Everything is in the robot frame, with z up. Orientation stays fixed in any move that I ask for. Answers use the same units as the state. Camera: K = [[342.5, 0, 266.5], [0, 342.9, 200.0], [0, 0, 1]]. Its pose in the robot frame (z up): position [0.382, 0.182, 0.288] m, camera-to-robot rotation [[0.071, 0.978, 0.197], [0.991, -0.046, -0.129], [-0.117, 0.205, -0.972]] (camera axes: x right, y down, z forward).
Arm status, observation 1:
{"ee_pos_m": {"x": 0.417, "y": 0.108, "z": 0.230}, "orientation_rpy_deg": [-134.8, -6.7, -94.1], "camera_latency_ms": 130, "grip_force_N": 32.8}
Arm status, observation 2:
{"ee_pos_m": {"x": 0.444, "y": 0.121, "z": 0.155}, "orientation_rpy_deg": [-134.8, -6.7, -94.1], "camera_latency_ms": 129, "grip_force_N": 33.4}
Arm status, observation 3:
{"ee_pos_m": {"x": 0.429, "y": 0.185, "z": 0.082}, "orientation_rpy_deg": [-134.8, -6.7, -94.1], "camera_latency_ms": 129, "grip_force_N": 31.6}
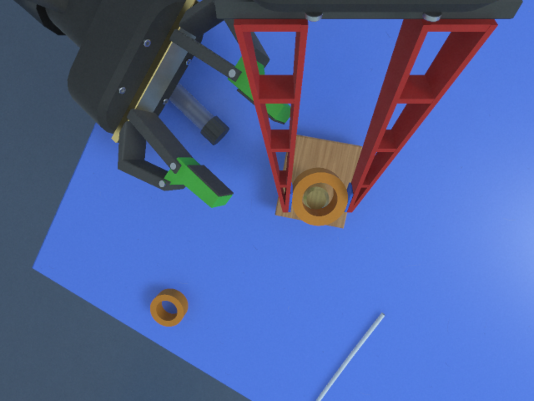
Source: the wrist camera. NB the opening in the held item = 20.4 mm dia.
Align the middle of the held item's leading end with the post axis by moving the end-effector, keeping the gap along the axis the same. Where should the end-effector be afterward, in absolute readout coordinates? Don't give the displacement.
{"x": 0.434, "y": 0.185, "z": 0.082}
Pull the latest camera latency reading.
129 ms
